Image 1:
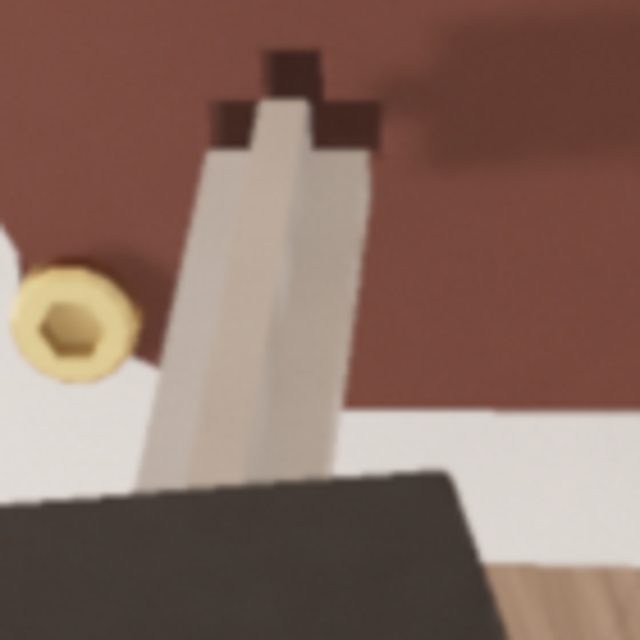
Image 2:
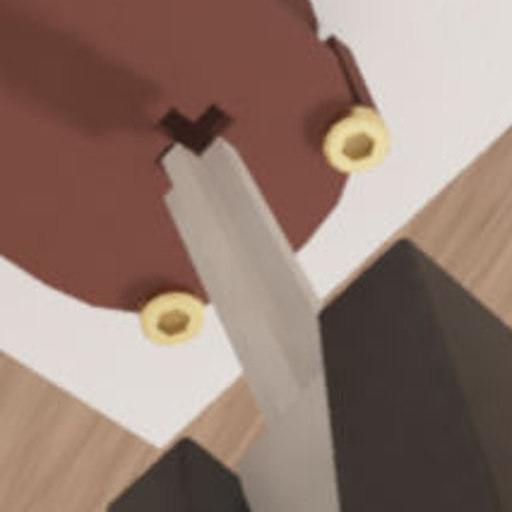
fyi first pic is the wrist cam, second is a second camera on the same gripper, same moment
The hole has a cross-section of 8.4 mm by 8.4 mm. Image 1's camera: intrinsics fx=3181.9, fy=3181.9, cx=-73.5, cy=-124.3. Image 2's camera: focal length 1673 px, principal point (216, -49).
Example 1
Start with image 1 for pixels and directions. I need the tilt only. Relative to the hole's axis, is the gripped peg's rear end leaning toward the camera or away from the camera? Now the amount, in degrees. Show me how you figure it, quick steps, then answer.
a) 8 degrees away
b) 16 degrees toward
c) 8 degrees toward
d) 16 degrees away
Tip at (289, 169)
20 mm back along its center line: (246, 413)
If it were straight, that would be at (244, 359)
The difference has a component of 54.2 px away from the camera
At about 20.37 px/mm, that's 54.2 / 20.37 = 2.7 mm
Its rear end leans asin(2.7 / 20) = 8° that way, so its tip points toward the camera
Answer: a

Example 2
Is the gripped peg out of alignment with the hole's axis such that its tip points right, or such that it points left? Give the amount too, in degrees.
Left, 2 degrees
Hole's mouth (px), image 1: (298, 128)
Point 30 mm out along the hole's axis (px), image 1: (231, 413)
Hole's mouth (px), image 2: (193, 141)
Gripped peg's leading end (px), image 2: (199, 173)
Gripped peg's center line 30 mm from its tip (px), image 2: (289, 350)
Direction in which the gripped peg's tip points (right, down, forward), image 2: [-0.24, -0.34, 0.91]
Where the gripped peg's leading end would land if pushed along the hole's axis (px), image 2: (191, 142)
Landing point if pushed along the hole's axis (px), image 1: (299, 125)
